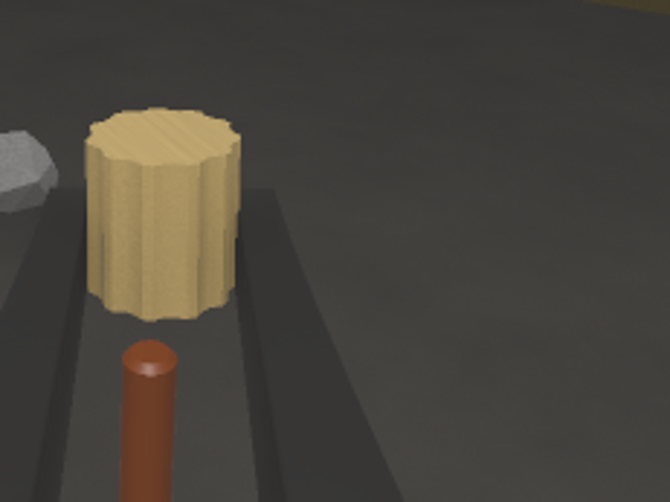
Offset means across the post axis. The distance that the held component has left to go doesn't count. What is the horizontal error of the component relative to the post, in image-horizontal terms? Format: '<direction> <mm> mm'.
right 1 mm
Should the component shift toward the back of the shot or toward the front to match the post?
Toward the back
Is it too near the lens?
Yes
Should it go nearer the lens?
No
